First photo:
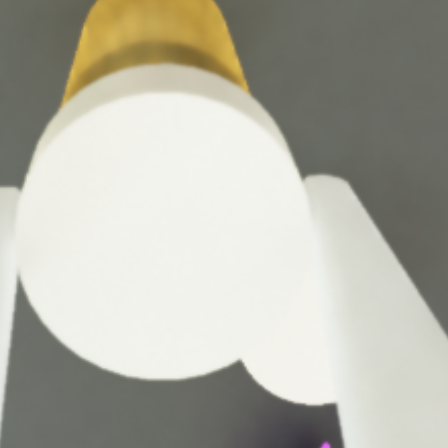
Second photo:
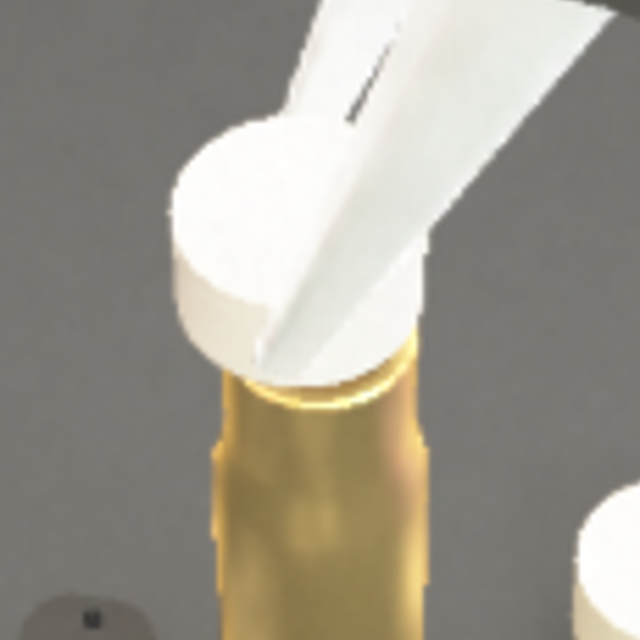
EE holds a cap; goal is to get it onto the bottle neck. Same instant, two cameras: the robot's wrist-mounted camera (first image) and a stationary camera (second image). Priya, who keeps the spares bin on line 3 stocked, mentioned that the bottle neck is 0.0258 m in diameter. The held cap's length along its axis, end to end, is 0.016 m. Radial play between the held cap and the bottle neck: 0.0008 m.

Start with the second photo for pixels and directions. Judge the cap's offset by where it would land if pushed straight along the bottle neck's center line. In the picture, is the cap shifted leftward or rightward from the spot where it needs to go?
It's shifted leftward.

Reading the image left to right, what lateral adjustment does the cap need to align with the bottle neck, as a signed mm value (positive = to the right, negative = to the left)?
+3 mm
